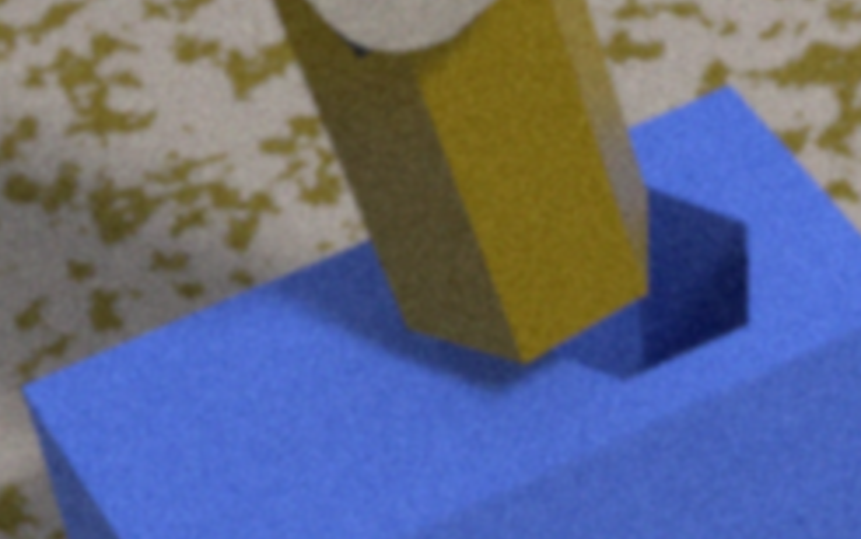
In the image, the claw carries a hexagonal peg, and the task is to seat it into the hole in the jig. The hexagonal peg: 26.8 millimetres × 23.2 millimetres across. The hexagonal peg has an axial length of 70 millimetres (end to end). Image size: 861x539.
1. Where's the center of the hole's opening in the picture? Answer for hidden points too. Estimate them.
(625, 277)
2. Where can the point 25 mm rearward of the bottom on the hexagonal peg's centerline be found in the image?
(457, 63)
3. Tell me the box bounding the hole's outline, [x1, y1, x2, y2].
[501, 183, 748, 375]
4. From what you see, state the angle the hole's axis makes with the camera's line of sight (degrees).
45°
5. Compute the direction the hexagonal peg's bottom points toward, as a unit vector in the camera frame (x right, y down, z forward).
[0.18, 0.55, 0.82]
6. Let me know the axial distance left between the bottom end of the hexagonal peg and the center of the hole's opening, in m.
0.0078 m
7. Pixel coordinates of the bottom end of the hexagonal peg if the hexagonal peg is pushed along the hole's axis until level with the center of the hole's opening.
(535, 318)
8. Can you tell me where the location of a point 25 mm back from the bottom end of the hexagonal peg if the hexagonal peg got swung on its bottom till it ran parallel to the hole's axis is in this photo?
(502, 57)
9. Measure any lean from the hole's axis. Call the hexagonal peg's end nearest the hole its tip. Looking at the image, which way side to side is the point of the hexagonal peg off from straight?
Right
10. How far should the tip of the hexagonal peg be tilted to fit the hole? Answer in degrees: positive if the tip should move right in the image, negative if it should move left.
-9°
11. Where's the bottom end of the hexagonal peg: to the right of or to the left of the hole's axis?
left
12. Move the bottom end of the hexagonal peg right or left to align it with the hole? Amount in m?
right, 0.0092 m
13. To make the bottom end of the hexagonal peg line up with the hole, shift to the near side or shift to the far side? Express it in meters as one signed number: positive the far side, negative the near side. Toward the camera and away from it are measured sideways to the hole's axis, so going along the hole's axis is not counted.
0.0044
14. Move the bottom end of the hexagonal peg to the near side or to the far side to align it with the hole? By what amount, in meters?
far side, 0.0044 m
